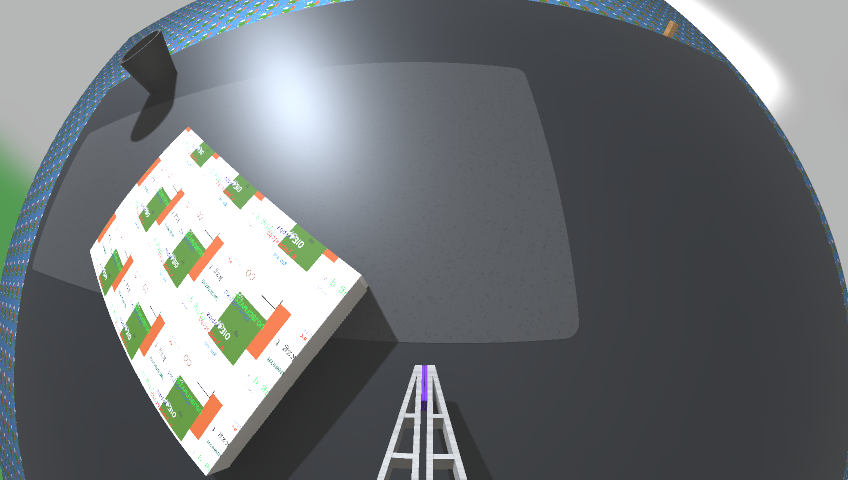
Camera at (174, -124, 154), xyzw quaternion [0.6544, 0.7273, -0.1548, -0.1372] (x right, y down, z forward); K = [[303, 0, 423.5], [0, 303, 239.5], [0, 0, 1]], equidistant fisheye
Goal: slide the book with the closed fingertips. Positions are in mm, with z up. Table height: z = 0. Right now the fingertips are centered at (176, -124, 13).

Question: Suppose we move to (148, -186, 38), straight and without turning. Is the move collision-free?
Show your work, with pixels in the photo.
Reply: Path of the gripper's tip: (424, 370) to (287, 281)
Height above the table: 13 mm to 38 mm
Nothing is in the way.
Answer: Yes.

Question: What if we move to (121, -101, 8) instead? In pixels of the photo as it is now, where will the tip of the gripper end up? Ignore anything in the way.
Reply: (480, 265)
